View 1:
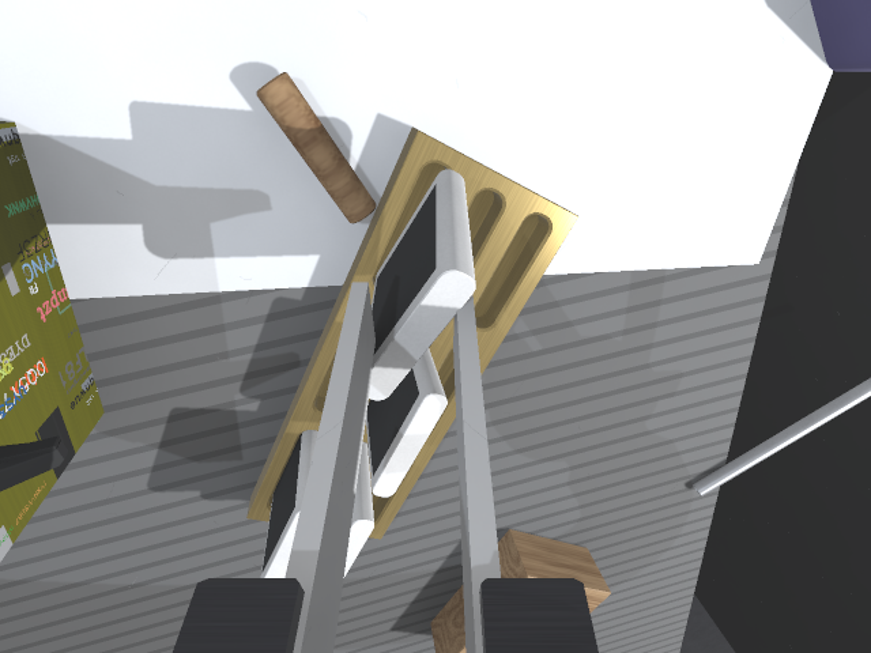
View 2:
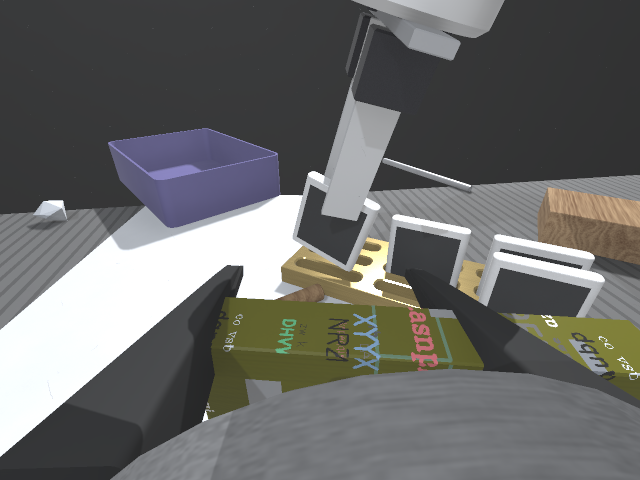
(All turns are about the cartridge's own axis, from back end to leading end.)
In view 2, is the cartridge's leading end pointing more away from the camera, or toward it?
Away
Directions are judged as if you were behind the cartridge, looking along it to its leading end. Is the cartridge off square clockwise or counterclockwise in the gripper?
Clockwise
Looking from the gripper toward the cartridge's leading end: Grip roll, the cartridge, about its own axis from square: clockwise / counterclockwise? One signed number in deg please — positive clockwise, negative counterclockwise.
31
